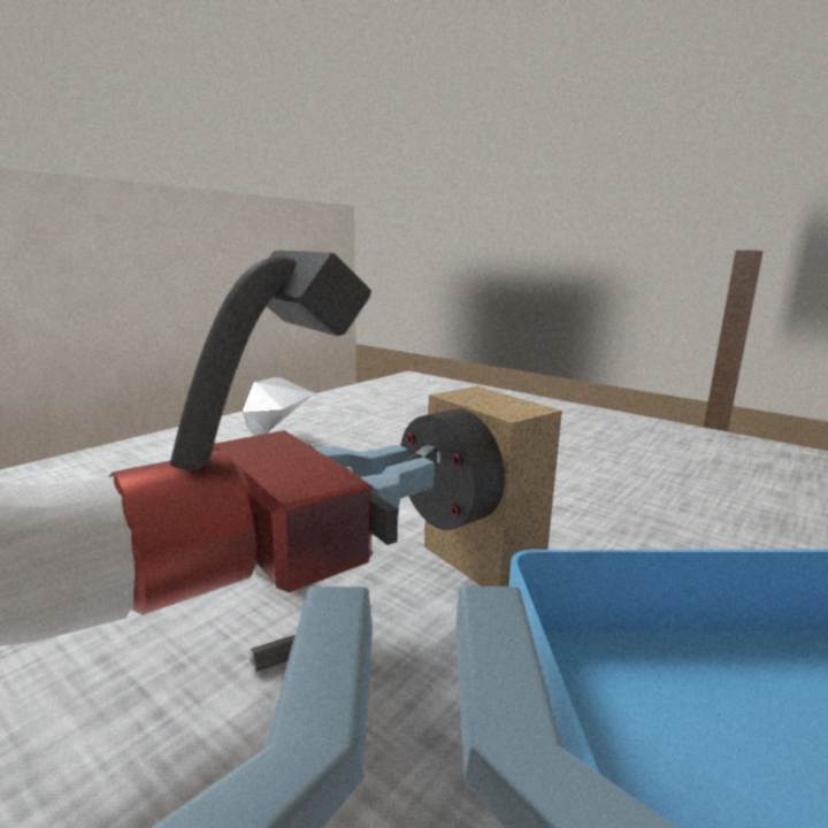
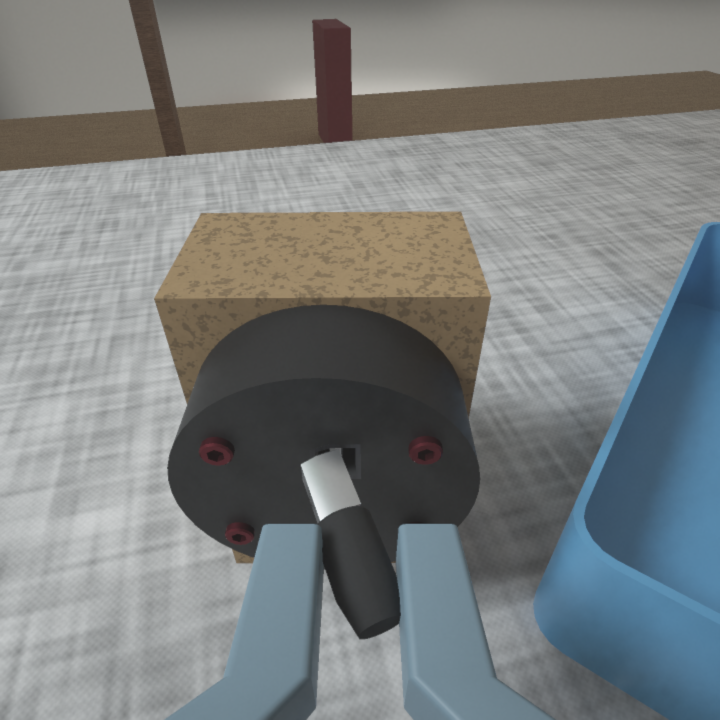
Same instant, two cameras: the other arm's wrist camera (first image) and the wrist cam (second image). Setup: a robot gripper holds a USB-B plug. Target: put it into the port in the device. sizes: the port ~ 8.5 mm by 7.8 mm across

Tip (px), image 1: (429, 452)
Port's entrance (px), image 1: (437, 457)
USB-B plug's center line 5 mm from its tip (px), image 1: (425, 456)
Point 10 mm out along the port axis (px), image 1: (422, 461)
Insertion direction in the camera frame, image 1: [0.80, -0.16, 0.59]
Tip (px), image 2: (319, 465)
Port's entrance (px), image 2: (335, 462)
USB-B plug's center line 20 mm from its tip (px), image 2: (357, 565)
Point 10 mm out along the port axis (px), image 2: (333, 505)
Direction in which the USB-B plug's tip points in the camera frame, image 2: [-0.36, -0.70, 0.62]
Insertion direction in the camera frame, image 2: [0.00, -0.64, 0.77]
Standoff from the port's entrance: 3.0 mm
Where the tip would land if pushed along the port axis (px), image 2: (320, 452)
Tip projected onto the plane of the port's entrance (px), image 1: (434, 451)
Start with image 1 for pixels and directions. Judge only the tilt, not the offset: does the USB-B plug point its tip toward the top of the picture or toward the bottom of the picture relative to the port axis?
Up
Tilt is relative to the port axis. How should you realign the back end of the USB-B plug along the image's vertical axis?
Tilt it up
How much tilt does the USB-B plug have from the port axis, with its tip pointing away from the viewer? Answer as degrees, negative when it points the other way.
+16
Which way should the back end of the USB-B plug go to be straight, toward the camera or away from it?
Away from the camera, by 16°.
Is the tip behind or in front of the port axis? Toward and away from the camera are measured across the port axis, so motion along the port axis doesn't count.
Behind
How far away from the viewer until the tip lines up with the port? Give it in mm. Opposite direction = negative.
-1.2
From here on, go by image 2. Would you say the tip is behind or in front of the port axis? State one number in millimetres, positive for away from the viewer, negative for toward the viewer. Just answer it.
-2.6
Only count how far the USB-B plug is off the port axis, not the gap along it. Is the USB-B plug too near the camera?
Yes
